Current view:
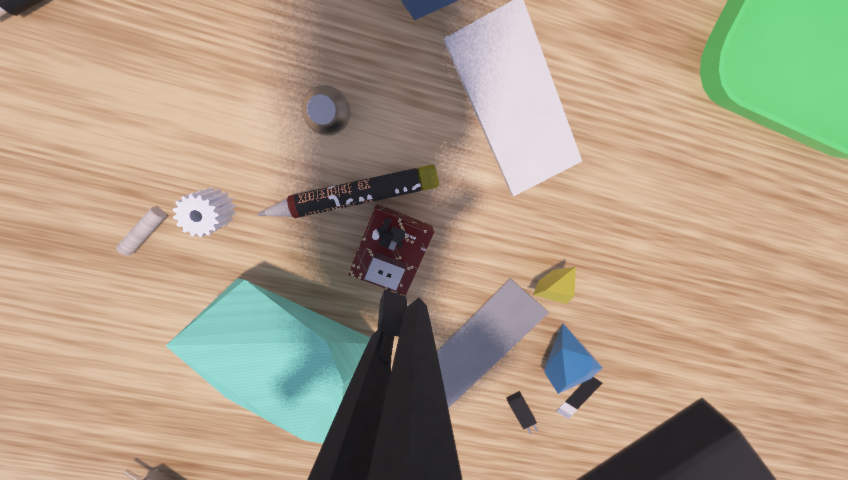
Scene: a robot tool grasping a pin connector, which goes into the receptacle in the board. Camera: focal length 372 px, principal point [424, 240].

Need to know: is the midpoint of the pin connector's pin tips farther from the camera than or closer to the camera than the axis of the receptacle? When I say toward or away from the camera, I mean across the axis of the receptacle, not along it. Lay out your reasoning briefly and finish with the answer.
Tip at [393, 290], receptacle at [384, 274]
Gap along the axis ≈ 23.3 mm
Pushed straight in, it lands at [393, 272]
Its miss has a component of 1.7 px closer to the camera
Scale that way ≈ 1.66 px/mm
Offset = 1.7 / 1.66 = 1.0 mm
=> closer
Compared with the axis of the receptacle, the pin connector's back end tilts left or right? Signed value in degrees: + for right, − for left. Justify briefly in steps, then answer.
Tip at [393, 290]
30 mm back along its center line: [392, 320]
If it were straight, that would be at [392, 320]
The difference has a component of 0.0 px right
At about 2.37 px/mm, that's 0.0 / 2.37 = 0.0 mm
Its back end leans asin(0.0 / 30) = 0° that way
=> 0
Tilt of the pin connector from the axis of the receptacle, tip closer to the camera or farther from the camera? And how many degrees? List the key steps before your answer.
Tip at [393, 290]
30 mm back along its center line: [392, 320]
If it were straight, that would be at [392, 320]
The difference has a component of 0.0 px closer to the camera
At about 2.12 px/mm, that's 0.0 / 2.12 = 0.0 mm
Its back end leans asin(0.0 / 30) = 0° that way
=> 0 degrees
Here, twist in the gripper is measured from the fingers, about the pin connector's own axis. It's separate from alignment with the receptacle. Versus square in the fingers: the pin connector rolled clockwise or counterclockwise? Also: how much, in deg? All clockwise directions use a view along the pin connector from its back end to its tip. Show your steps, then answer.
Across its tip, its midline runs from [387, 288] to [399, 292]
Square in the fingers, that would run from [389, 285] to [397, 295]
So it's rolled about 29° counterclockwise
=> counterclockwise, 29 degrees
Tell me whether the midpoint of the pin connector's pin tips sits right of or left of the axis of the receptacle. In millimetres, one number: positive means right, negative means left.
+5.0
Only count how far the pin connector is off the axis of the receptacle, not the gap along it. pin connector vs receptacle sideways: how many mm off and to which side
5.0 mm, right
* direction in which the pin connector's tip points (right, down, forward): [-0.07, -0.29, 0.95]
